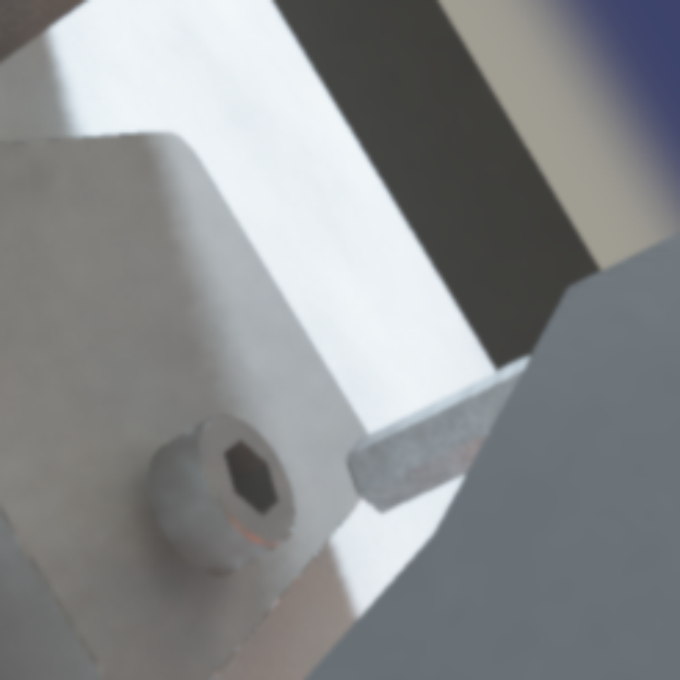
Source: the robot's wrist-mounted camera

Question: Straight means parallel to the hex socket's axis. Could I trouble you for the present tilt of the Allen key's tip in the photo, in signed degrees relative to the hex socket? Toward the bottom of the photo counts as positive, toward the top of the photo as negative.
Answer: -4°
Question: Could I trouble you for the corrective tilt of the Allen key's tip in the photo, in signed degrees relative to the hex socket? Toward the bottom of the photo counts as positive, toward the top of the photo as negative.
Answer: +4°
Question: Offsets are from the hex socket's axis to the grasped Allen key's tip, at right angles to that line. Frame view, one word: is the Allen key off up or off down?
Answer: down
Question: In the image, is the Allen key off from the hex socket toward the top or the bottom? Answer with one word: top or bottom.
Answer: bottom
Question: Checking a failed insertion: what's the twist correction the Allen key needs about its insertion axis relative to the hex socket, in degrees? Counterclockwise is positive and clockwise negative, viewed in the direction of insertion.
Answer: -6°
